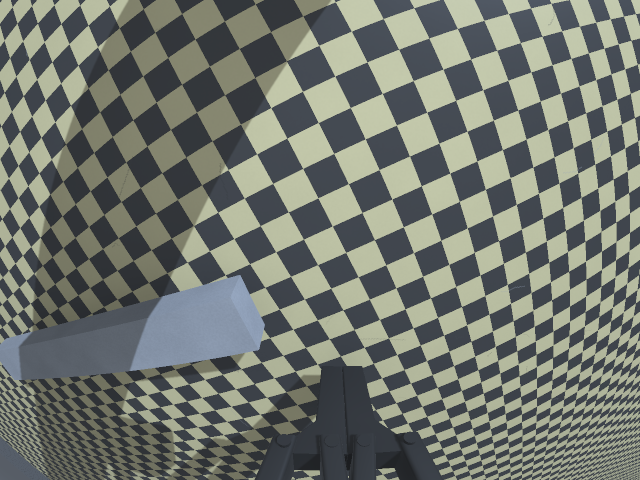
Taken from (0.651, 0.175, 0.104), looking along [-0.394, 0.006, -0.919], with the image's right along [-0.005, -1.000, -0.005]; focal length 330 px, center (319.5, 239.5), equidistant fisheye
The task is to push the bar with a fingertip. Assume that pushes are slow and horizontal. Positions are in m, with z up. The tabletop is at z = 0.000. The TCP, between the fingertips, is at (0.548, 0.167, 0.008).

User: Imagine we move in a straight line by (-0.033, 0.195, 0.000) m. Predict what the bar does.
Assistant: It slides along with almost no turn.

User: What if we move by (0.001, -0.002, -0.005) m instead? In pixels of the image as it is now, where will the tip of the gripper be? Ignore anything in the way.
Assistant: (345, 365)

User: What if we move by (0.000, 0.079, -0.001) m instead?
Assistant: (163, 365)

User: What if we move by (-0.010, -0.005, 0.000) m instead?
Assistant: (352, 391)

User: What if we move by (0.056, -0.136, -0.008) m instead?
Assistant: (620, 243)

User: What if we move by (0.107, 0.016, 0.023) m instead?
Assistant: (283, 89)
